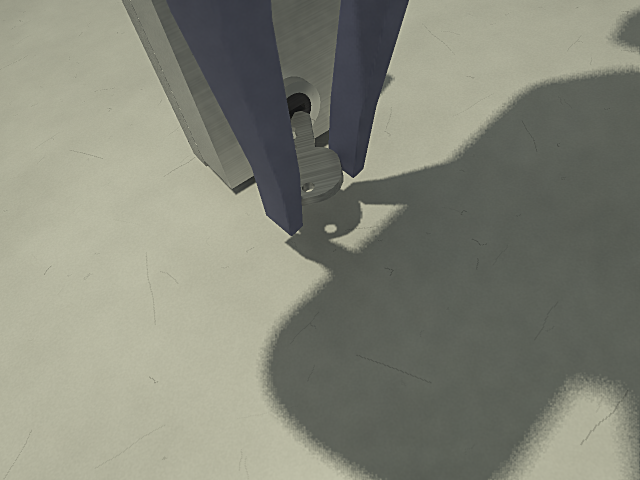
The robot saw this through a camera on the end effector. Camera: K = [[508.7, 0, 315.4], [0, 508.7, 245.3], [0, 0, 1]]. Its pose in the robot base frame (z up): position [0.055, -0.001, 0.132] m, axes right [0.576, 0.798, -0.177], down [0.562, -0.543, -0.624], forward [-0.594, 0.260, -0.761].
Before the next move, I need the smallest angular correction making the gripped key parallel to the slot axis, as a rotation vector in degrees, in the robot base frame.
[0, -1, 30]
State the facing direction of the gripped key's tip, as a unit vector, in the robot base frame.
[-0.87, 0.50, 0.02]
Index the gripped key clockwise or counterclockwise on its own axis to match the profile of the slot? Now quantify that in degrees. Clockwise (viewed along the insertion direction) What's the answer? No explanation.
Clockwise, 3.1°
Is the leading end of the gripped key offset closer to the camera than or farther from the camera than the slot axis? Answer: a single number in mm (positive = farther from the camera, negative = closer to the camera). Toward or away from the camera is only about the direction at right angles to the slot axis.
0.0
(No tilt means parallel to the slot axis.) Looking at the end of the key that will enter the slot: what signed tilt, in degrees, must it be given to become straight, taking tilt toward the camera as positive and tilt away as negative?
16.0°
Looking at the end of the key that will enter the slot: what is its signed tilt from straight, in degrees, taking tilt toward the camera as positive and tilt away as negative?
-16.0°
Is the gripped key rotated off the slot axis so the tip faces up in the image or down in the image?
Up
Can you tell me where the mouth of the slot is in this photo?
(295, 111)
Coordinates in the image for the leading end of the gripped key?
(298, 114)
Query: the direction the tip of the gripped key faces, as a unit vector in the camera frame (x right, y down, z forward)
[-0.11, -0.77, 0.63]
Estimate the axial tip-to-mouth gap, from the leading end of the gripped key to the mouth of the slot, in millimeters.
2.2 mm
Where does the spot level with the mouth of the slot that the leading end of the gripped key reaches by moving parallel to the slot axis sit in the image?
(295, 111)
